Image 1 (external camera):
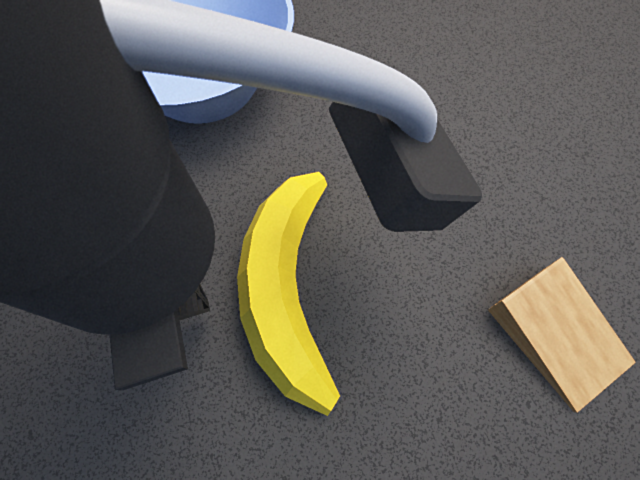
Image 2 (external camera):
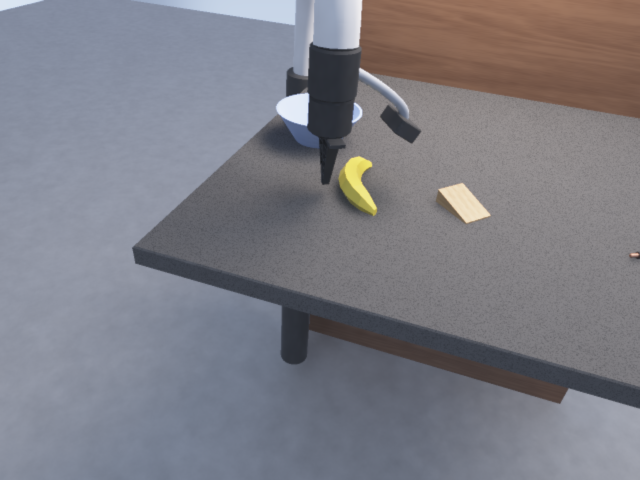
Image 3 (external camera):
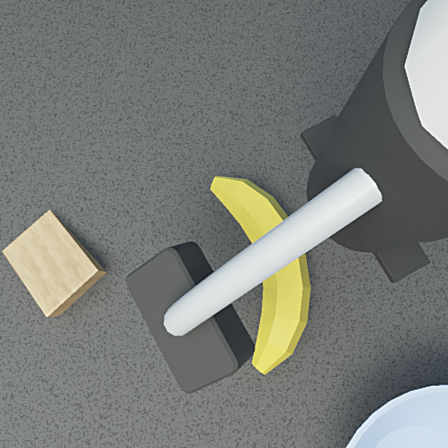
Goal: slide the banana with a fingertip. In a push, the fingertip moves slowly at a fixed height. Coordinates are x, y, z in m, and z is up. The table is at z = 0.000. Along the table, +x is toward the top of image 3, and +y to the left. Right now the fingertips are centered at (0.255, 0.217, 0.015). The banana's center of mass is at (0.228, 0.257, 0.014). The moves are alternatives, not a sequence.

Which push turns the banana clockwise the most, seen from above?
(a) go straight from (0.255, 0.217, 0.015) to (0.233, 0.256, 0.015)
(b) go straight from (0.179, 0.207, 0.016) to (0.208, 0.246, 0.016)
(b)
